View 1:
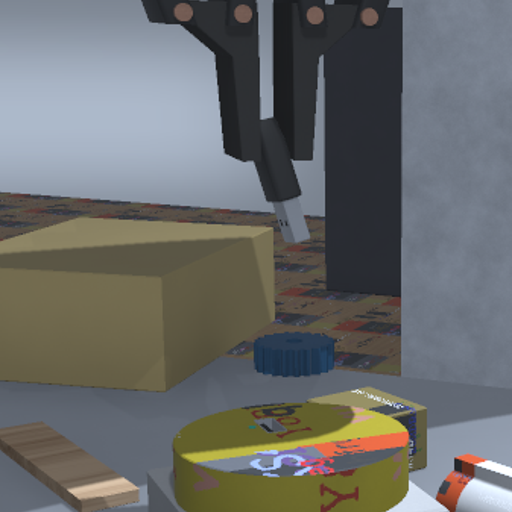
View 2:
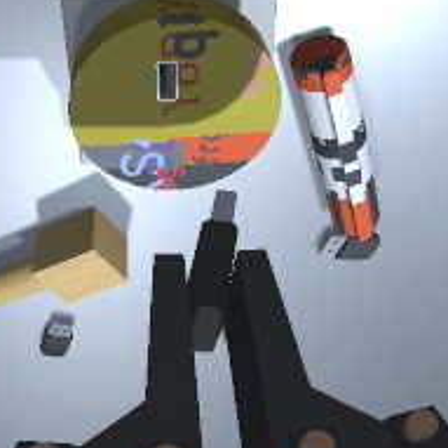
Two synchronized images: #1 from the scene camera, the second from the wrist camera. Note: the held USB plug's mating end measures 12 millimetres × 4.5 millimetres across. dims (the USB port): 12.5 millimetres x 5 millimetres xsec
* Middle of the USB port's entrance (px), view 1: [270, 425]
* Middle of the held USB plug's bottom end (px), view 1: [297, 240]
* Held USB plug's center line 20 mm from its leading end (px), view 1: [275, 170]
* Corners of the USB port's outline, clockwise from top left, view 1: [254, 420], [271, 418], [286, 430], [268, 432]
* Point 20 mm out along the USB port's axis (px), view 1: [269, 357]
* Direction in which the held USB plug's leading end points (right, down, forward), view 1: [0.27, 0.94, 0.21]
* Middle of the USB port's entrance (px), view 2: [167, 81]
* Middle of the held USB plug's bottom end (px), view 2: [224, 212]
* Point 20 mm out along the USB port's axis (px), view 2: [172, 123]
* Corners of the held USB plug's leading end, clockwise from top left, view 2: [216, 188], [237, 191], [231, 234], [211, 231]
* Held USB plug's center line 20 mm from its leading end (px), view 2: [211, 274]
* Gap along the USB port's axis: 52.7 mm
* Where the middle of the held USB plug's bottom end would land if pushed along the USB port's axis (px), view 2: [197, 79]
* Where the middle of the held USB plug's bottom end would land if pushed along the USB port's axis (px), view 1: [300, 421]
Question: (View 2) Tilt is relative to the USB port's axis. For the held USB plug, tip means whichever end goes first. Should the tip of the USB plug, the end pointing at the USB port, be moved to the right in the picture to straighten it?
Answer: No
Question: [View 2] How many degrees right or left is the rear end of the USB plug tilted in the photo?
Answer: 13° left.
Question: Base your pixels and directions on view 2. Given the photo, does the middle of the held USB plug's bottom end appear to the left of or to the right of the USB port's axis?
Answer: Right
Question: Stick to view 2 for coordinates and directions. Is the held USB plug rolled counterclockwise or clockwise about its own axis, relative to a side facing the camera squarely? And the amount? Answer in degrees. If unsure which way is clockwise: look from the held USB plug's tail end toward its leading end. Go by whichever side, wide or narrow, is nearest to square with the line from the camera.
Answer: 2 degrees counterclockwise
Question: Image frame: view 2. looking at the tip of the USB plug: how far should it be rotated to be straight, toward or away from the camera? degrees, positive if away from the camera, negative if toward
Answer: -11°
